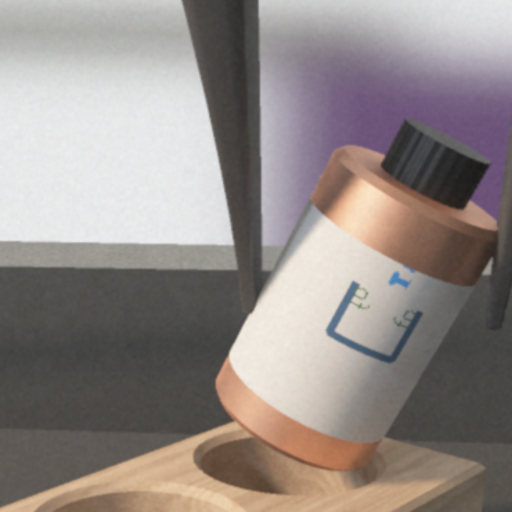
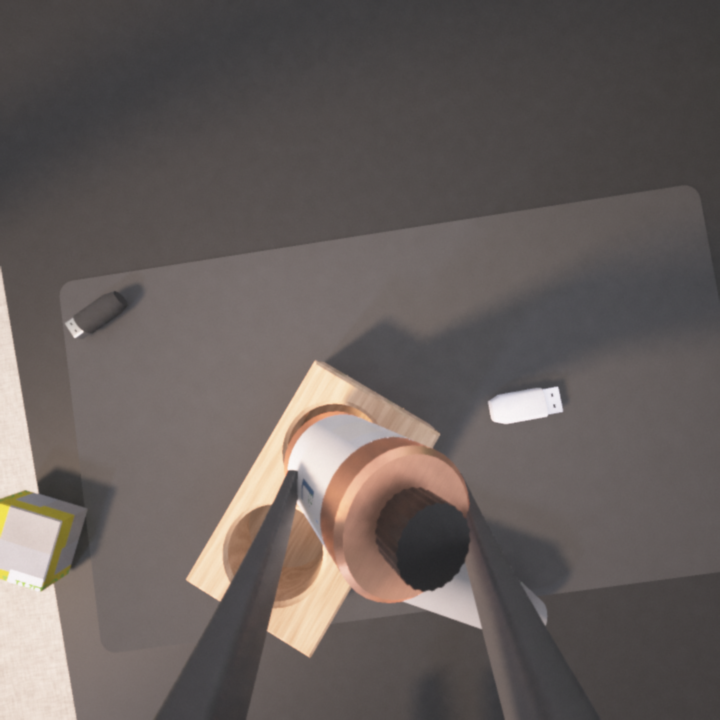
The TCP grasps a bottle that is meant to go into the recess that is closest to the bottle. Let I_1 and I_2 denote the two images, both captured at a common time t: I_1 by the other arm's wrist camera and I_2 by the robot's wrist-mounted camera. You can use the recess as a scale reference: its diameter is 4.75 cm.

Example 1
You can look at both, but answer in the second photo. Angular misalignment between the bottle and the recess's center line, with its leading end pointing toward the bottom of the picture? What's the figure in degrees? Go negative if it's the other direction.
-3
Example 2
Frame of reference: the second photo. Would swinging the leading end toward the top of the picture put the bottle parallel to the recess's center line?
no
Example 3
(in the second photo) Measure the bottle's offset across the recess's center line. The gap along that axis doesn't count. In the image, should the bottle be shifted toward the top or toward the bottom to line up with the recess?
Toward the top
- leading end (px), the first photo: (290, 423)
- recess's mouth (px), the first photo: (288, 458)
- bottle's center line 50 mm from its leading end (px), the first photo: (382, 258)
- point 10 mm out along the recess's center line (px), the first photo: (290, 423)
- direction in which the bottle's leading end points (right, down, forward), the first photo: [-0.42, 0.82, 0.40]
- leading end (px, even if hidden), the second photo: (332, 459)
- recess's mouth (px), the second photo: (334, 452)
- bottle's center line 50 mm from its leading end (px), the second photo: (380, 500)
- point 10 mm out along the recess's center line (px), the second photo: (332, 457)
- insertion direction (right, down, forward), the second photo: [0.03, 0.03, 1.00]
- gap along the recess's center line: 10.3 mm
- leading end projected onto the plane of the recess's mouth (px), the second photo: (334, 454)
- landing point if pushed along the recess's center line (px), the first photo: (288, 460)
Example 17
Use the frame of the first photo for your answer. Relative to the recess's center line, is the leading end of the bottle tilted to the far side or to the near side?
far side
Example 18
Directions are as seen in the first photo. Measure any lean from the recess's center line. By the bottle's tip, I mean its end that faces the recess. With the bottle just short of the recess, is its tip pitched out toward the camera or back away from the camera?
Back away from the camera
